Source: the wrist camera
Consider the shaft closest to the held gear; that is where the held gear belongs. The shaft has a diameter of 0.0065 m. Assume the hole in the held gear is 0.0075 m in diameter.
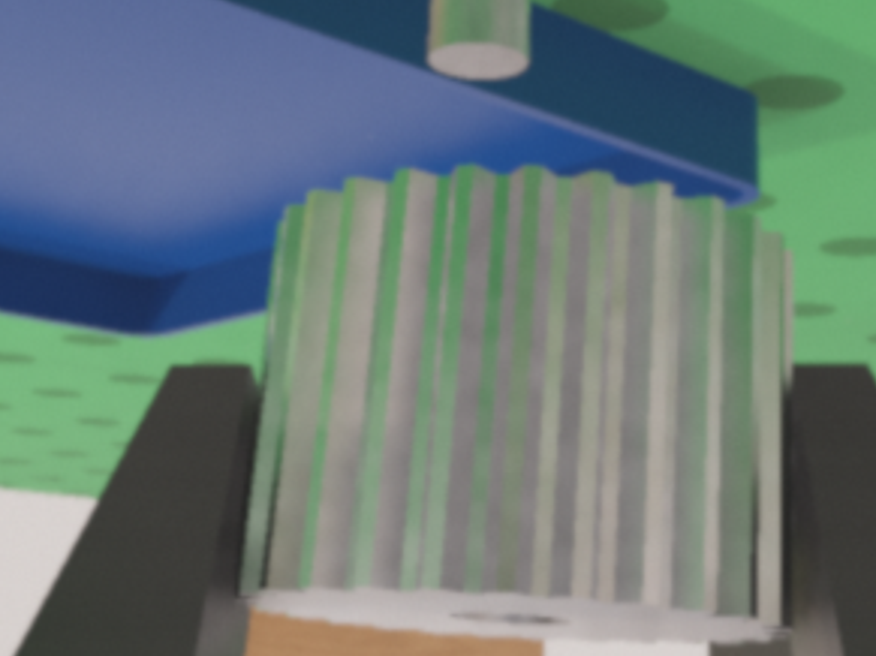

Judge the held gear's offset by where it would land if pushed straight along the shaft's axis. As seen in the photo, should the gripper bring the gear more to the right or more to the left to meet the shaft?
It should bring it more to the left.
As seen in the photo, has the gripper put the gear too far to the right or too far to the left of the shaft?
It has put it too far to the right.
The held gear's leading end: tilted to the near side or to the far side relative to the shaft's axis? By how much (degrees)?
2 deg to the far side
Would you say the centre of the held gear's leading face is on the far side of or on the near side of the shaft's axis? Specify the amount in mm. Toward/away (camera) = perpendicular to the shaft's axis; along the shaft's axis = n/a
5 mm to the far side
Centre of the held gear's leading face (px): (535, 251)
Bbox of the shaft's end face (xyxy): [428, 43, 527, 78]
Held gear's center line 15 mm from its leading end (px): (520, 484)
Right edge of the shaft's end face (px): (527, 62)
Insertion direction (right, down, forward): [0.02, -0.93, 0.36]
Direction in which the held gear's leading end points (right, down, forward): [0.05, -0.92, 0.40]
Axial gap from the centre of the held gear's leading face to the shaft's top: 11 mm
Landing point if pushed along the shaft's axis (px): (539, 88)
